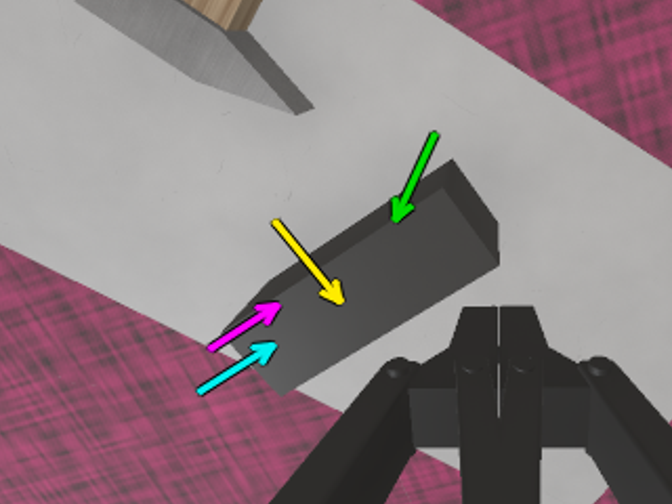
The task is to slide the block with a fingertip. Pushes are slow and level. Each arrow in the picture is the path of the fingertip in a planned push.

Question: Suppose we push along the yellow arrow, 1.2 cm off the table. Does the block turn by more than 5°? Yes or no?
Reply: Yes
